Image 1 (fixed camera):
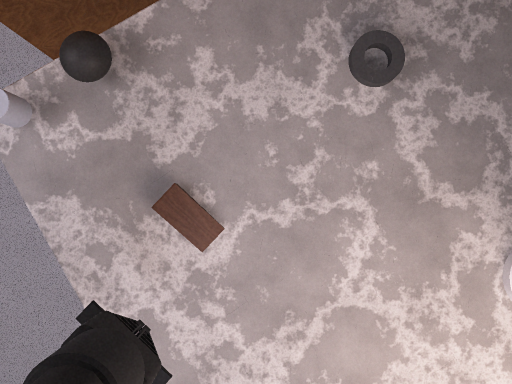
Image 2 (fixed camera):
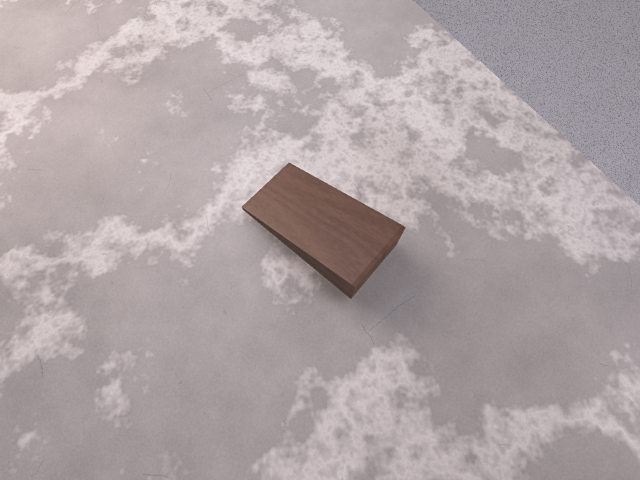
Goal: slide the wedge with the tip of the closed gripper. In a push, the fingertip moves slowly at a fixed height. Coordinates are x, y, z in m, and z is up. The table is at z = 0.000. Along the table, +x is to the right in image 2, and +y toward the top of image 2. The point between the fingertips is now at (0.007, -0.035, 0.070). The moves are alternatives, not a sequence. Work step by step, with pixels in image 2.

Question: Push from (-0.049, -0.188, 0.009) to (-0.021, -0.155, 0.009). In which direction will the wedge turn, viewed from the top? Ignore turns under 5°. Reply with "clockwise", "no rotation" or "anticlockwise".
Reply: Center of mass: (332, 232)
Path: (271, 296) to (331, 232)
The line of the push goes through the center of mass.
That leaves almost no lever to turn it.
Answer: no rotation

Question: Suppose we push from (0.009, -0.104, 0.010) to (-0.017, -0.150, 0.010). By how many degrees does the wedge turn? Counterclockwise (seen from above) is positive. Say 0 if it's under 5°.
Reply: Center of mass: (332, 232)
Path: (383, 148) to (337, 223)
The line of the push goes through the center of mass.
That leaves almost no lever to turn it.
Answer: 0

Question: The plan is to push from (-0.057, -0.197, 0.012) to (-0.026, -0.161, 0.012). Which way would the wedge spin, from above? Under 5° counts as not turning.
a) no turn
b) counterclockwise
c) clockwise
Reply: Center of mass: (332, 232)
Path: (253, 313) to (321, 240)
The line of the push goes through the center of mass.
That leaves almost no lever to turn it.
Answer: a

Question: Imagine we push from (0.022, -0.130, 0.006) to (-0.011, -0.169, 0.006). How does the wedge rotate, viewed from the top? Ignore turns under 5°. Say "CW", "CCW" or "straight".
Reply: Center of mass: (332, 232)
Path: (409, 192) to (351, 259)
Looking along the push, its line passes 0.016 m left of the center of mass.
Pushing on the left turns it clockwise.
Answer: CW

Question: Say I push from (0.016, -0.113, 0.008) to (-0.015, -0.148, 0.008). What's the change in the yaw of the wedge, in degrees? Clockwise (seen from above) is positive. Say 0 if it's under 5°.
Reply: Center of mass: (332, 232)
Path: (394, 163) to (341, 221)
The line of the push goes through the center of mass.
That leaves almost no lever to turn it.
Answer: 0

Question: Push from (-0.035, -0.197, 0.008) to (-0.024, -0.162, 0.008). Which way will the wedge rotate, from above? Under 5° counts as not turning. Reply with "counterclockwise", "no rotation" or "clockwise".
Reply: Center of mass: (332, 232)
Path: (300, 315) to (325, 246)
Looking along the push, its line passes 0.001 m left of the center of mass.
That leaves almost no lever to turn it.
Answer: no rotation
